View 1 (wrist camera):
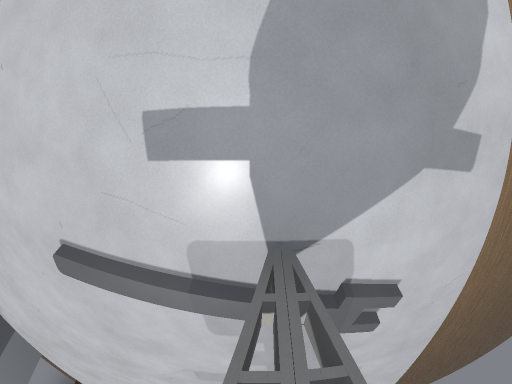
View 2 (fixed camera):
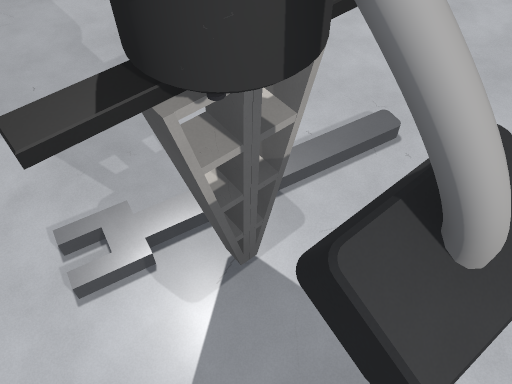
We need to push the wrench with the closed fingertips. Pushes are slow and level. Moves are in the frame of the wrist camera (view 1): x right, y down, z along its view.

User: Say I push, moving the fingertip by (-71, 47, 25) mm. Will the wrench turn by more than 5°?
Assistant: Yes.

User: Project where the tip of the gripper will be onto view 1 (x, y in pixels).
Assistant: (155, 316)

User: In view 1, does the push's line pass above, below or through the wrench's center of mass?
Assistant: Above it

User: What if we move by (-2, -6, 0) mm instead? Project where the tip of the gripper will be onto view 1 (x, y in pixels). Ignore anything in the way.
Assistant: (274, 245)
